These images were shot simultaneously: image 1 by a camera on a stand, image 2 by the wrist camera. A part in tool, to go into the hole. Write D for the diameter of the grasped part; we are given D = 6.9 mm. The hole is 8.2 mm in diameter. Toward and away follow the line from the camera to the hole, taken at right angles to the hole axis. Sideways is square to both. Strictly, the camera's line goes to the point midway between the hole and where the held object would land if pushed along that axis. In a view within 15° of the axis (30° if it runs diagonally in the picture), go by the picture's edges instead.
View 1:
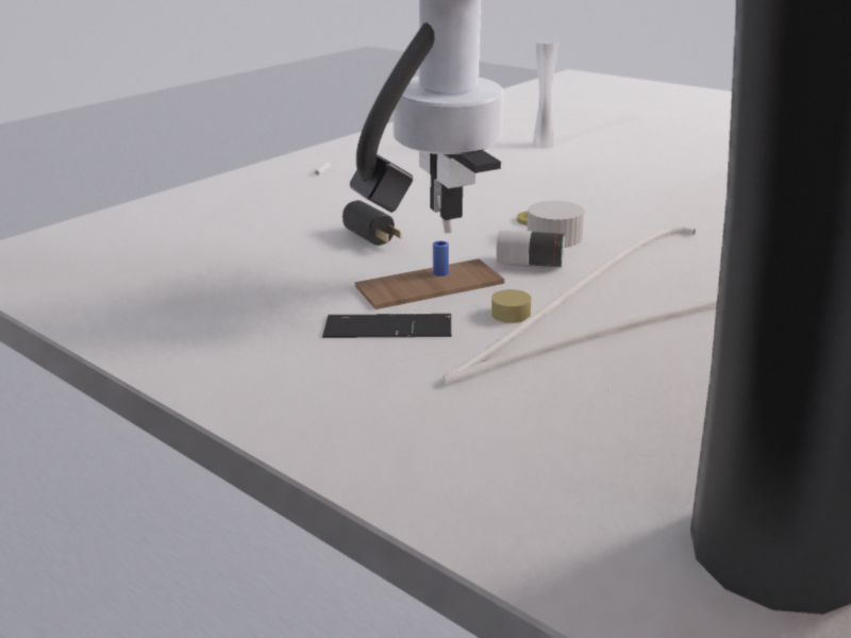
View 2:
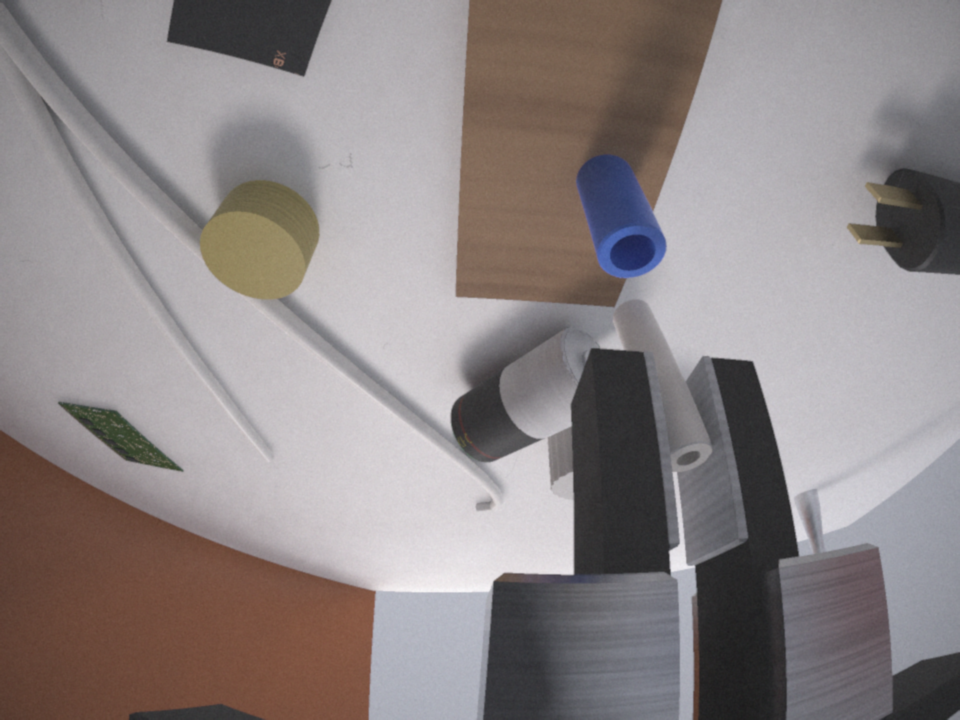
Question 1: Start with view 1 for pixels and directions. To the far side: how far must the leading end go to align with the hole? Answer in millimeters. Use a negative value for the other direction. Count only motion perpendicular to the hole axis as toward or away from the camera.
-3.0

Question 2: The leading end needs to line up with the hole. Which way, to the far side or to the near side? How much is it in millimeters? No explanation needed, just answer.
3.0 mm to the near side

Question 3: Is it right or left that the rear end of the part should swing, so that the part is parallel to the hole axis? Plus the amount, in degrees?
9.5 degrees right

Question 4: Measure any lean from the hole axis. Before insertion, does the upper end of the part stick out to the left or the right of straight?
left

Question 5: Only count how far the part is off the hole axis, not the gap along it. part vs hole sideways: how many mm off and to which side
6.2 mm, right

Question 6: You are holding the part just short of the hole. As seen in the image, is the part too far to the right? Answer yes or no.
Yes
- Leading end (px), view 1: (448, 231)
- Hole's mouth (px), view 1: (440, 243)
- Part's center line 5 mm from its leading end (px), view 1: (447, 225)
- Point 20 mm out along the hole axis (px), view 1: (440, 218)
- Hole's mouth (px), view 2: (633, 253)
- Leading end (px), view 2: (632, 315)
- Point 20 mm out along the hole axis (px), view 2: (663, 346)
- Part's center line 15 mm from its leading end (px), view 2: (659, 381)
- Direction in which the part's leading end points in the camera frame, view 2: [-0.02, -0.70, 0.72]
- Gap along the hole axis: 8.1 mm
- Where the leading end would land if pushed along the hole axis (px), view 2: (622, 282)
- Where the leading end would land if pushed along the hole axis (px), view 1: (448, 241)

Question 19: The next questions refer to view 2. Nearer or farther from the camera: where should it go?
nearer

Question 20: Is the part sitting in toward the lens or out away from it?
out

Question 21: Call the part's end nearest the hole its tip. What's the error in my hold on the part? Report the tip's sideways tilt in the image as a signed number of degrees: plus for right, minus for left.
-6.2°

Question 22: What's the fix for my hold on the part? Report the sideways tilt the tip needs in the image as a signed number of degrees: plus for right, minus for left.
6.2°

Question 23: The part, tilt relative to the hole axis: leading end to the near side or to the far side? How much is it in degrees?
7.7 degrees to the far side
